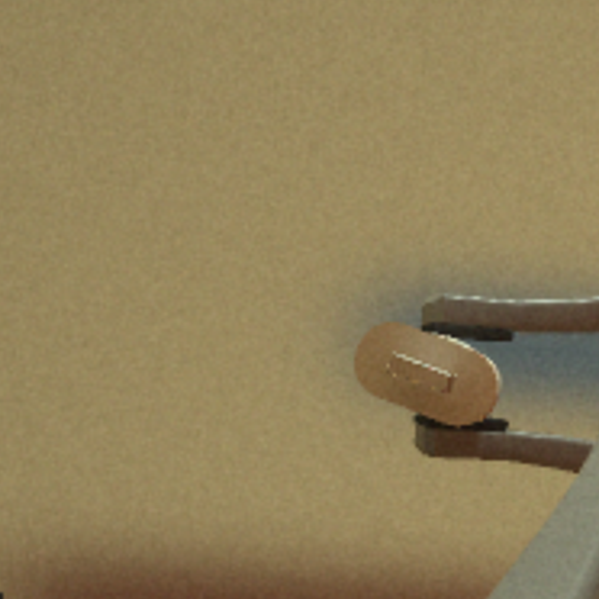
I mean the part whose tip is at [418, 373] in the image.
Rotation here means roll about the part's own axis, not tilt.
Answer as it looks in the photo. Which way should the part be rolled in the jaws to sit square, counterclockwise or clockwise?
counterclockwise
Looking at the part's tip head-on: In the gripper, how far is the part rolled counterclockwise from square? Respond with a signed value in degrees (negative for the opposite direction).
-17
